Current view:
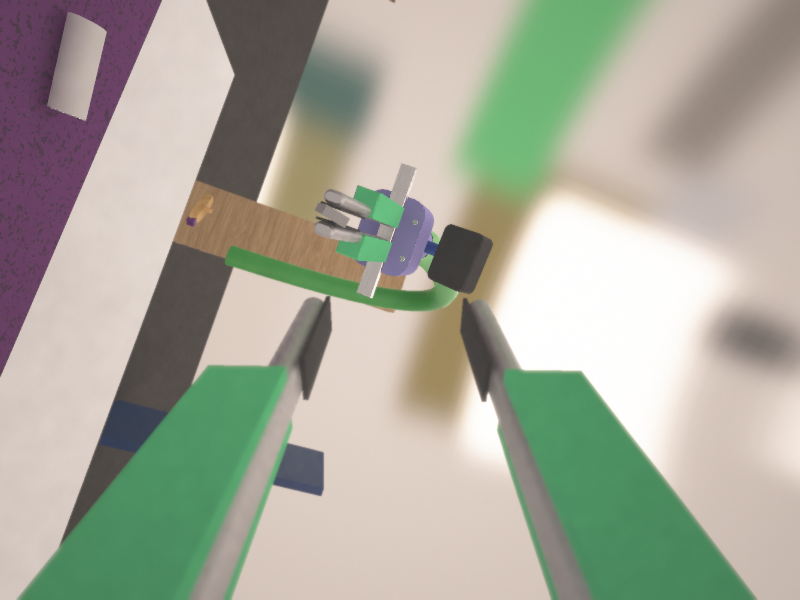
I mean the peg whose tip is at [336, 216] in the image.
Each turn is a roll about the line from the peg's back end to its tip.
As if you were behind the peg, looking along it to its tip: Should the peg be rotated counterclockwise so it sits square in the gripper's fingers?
No

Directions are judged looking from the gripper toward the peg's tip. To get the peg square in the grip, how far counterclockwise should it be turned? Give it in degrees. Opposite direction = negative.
-11.0

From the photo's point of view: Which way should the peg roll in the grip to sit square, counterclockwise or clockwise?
Counterclockwise

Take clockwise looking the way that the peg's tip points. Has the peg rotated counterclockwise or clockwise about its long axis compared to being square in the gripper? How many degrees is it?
Counterclockwise, 11.0°
